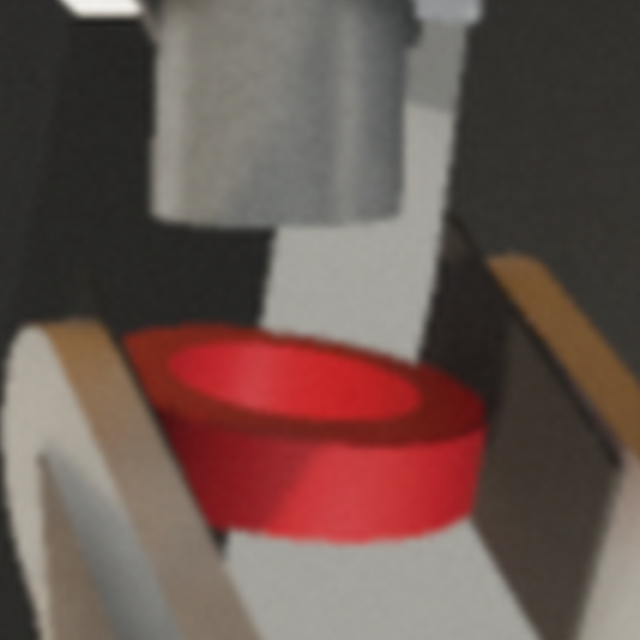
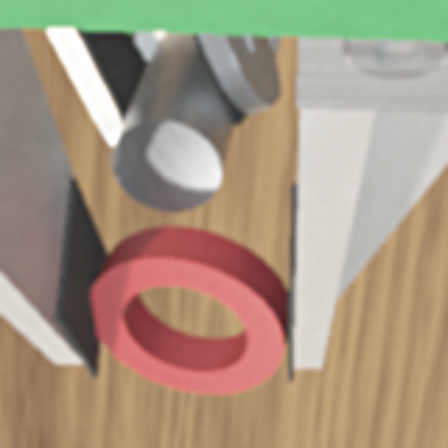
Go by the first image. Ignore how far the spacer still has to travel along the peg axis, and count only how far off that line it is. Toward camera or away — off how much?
12.2 mm away from the camera.
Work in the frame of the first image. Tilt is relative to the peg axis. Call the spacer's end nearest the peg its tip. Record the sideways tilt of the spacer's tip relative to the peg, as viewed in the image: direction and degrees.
Right, 8°
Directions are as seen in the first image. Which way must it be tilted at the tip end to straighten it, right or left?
left
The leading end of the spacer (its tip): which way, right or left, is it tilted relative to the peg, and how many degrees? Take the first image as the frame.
Right, 8°
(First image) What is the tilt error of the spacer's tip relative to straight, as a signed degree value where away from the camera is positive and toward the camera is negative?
-3°
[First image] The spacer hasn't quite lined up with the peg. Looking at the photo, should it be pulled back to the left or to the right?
It should be pulled back to the left.
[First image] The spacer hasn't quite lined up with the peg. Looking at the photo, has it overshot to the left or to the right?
It has overshot to the right.
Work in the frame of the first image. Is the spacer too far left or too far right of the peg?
right
